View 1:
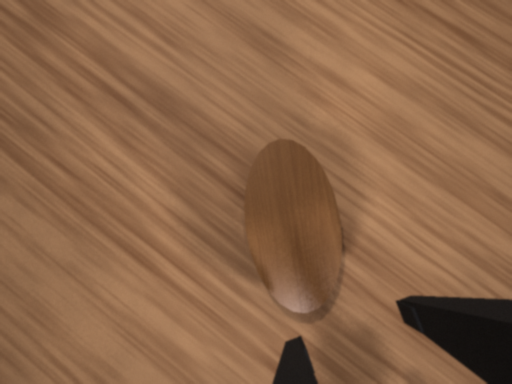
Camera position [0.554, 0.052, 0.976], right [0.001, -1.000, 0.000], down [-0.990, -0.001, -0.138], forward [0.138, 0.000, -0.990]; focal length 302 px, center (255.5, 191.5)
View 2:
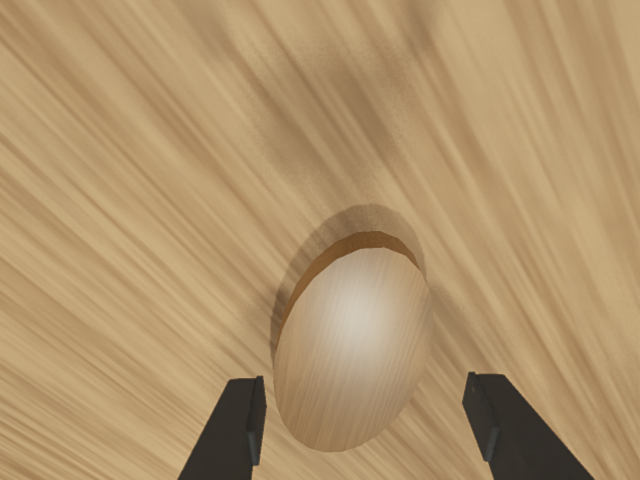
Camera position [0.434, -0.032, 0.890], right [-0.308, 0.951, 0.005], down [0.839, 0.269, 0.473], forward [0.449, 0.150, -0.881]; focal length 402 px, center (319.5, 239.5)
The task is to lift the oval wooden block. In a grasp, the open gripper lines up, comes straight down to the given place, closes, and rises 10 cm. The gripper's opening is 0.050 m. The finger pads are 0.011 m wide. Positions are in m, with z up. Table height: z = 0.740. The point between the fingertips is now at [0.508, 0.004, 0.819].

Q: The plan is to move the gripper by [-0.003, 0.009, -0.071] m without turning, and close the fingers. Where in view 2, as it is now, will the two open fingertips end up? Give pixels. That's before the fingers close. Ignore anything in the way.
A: [309, 250] and [432, 247]

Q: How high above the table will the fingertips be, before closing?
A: 0.008 m

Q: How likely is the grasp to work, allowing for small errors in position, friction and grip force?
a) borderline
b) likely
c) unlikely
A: c
